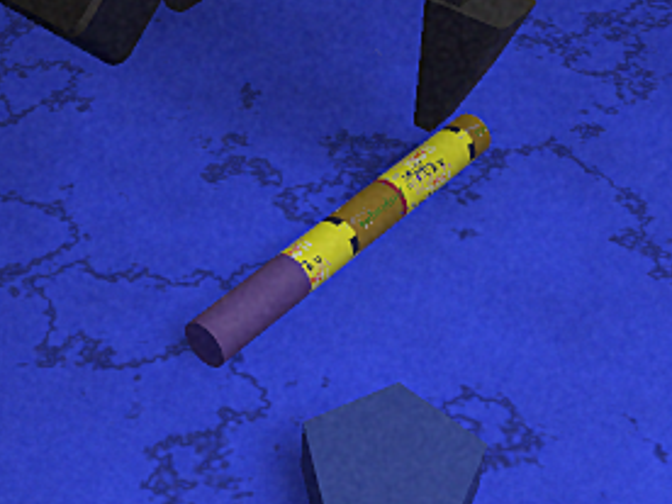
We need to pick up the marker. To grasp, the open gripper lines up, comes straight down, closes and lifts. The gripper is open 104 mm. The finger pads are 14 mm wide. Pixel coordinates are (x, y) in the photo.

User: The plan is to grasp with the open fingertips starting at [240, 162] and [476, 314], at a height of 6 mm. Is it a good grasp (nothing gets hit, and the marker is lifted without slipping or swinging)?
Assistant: Yes.
